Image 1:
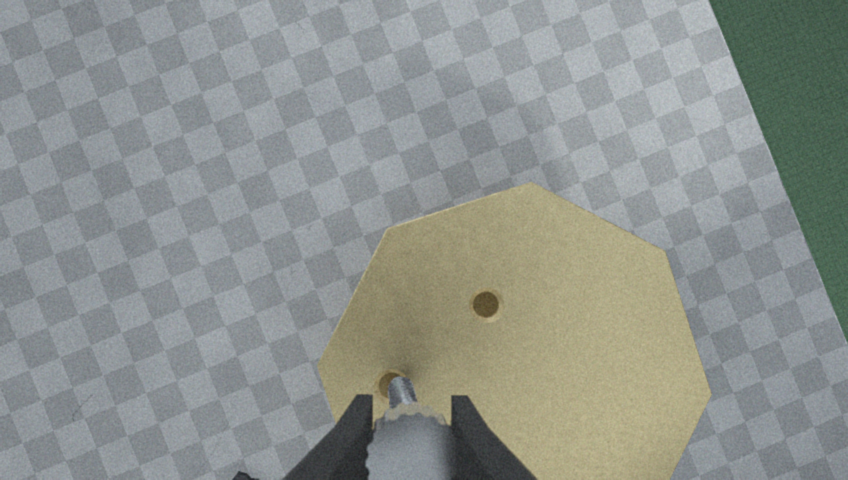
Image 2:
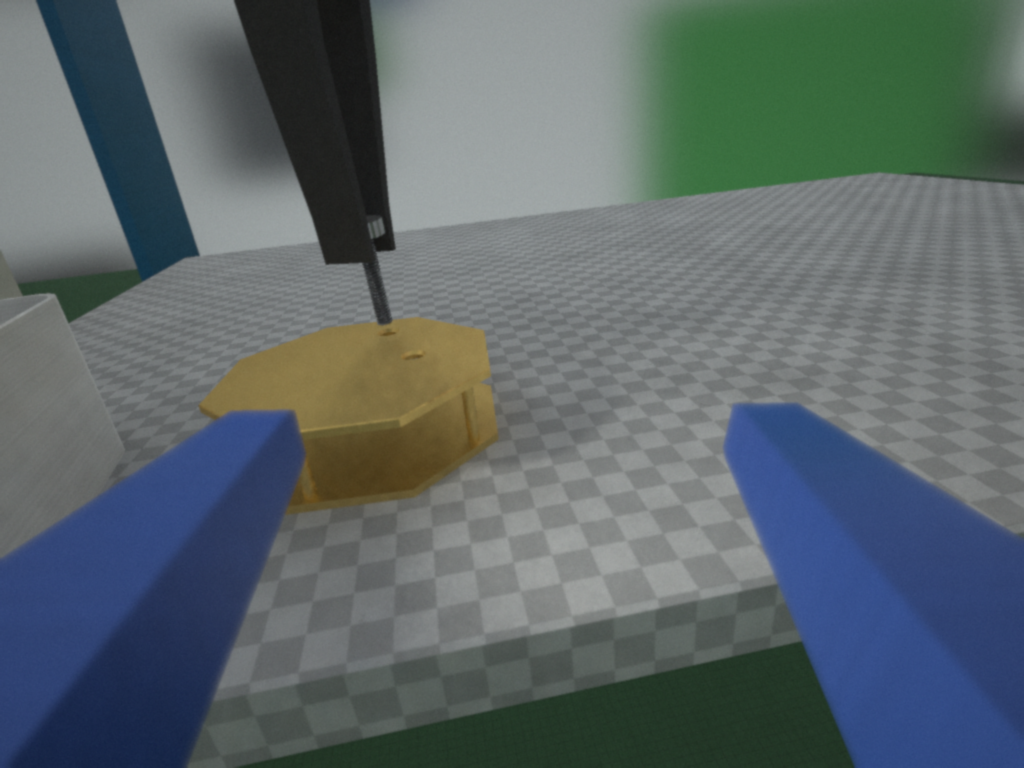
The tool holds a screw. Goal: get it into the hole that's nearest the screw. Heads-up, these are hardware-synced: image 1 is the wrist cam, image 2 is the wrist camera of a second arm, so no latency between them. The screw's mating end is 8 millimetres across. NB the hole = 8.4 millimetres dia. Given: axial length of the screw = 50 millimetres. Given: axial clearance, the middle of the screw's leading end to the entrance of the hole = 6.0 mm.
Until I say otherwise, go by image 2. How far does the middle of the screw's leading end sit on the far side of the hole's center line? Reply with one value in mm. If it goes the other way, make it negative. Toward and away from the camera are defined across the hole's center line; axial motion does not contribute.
-3.2
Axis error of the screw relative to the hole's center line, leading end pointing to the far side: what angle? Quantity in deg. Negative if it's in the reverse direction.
+4
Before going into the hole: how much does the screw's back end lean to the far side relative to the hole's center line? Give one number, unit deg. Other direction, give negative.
-4
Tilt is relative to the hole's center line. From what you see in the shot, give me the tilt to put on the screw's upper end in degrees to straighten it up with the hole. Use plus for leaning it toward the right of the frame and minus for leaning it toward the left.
2°
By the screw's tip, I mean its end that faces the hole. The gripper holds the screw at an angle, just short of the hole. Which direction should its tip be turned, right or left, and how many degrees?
Left, 2 degrees
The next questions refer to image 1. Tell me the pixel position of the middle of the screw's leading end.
(400, 388)
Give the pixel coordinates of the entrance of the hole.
(391, 387)
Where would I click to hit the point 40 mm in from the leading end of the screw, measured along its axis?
(409, 440)
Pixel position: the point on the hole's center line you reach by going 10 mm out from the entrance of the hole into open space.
(390, 396)
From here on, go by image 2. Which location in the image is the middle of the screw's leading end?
(385, 322)
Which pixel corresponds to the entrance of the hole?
(387, 332)
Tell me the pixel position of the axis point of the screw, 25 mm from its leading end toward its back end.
(373, 273)
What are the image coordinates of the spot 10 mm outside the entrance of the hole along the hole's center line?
(384, 313)
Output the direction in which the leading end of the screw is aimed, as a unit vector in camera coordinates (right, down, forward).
[0.12, 0.87, 0.48]
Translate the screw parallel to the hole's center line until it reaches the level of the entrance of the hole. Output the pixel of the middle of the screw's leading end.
(387, 334)
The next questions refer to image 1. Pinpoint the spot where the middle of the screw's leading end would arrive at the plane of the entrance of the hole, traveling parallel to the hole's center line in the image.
(401, 383)
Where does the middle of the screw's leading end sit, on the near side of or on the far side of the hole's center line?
Near side
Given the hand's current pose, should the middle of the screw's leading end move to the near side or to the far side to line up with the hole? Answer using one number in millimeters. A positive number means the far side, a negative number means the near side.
+1.5
